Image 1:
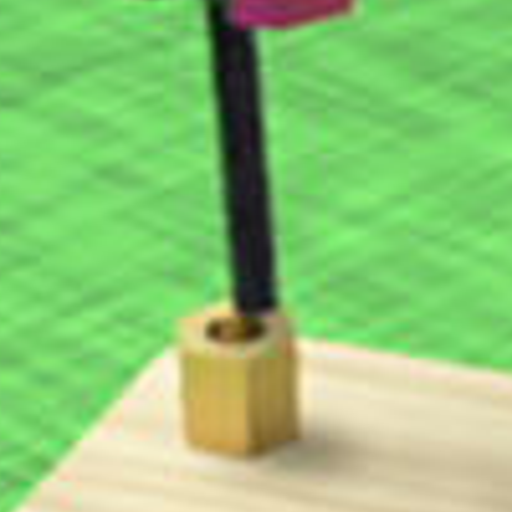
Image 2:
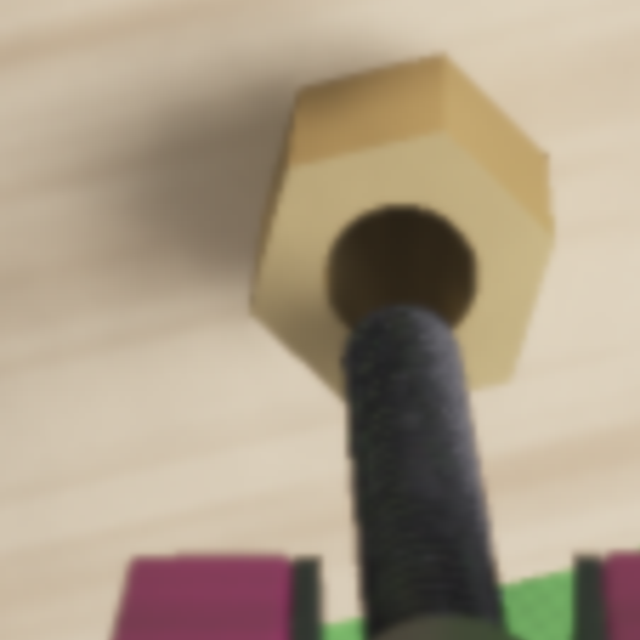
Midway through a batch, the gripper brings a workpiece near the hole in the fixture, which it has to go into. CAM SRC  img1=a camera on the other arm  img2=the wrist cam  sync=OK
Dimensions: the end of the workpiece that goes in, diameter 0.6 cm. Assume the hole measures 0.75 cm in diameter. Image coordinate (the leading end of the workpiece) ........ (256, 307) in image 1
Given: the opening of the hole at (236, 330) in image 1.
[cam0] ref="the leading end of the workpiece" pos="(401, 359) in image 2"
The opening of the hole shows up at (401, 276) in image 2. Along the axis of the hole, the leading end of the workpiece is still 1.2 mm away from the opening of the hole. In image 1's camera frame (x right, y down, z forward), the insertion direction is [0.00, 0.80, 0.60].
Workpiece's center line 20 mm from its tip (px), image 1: (241, 142)
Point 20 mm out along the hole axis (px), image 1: (228, 167)
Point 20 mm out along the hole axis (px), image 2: (397, 440)
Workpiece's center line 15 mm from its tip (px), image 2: (416, 485)
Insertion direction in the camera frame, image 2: [0.00, -0.37, 0.93]
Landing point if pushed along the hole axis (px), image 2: (401, 350)
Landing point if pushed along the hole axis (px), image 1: (256, 317)

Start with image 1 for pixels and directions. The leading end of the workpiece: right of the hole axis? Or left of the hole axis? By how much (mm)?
Right, 2.4 mm

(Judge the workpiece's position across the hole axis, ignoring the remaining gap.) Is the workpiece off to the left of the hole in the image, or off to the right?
It's off to the right.

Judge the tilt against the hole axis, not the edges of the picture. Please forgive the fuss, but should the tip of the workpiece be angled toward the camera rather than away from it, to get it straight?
No

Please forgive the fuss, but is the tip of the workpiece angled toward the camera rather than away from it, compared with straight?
Yes

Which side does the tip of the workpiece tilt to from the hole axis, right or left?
Right

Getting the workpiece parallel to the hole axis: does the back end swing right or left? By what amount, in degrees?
Right, 2°

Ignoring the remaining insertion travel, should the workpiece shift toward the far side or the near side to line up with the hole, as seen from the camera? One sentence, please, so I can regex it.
It should shift toward the near side.

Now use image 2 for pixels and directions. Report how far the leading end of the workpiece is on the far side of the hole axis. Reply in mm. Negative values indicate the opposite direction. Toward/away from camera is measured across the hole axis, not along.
3.8
